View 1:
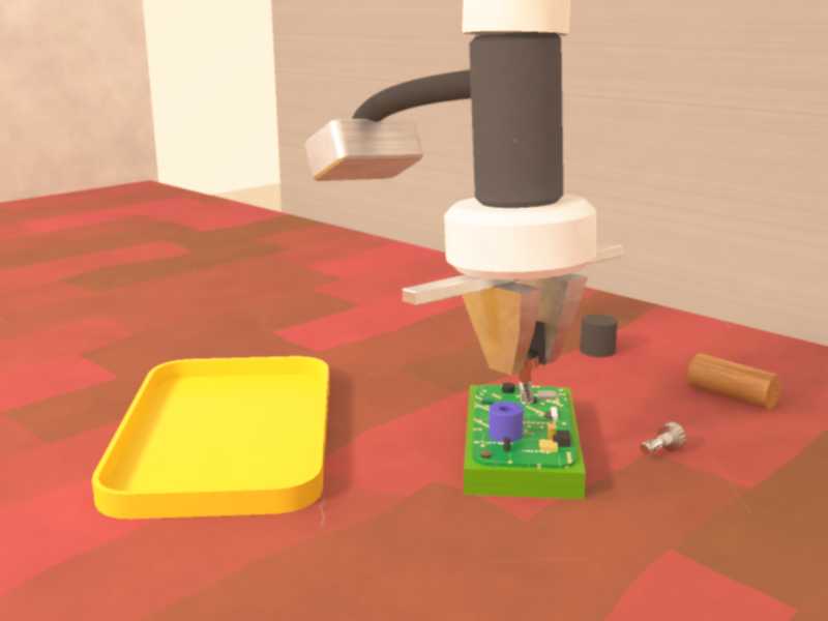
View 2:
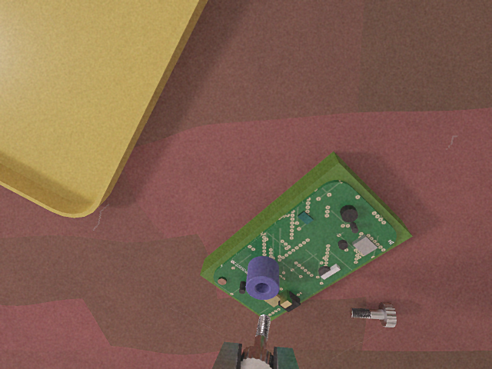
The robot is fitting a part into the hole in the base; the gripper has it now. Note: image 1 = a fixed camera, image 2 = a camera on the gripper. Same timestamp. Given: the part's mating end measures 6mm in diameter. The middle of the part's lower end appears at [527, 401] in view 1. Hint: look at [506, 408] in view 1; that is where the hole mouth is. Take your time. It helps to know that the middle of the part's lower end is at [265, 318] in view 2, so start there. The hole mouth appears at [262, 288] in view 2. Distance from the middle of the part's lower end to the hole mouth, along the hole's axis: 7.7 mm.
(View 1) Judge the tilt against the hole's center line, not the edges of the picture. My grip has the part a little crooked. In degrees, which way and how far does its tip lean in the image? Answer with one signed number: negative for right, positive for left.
-6°
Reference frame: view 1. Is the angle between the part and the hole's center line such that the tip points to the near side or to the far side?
Far side
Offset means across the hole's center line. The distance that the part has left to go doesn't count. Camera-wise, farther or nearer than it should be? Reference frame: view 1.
Nearer
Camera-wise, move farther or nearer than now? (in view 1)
Farther
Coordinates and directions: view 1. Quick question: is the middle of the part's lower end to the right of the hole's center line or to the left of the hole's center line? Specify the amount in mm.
10.0 mm right
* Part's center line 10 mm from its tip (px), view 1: [525, 382]
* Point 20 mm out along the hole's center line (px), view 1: [507, 371]
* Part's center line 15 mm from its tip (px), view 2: [259, 346]
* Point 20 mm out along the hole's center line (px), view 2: [260, 324]
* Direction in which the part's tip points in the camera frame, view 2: [0.21, -0.46, 0.86]
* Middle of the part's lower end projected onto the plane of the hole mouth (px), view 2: [265, 305]
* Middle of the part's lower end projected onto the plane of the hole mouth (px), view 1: [526, 415]
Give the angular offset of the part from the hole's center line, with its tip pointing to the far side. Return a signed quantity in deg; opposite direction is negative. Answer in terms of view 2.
1
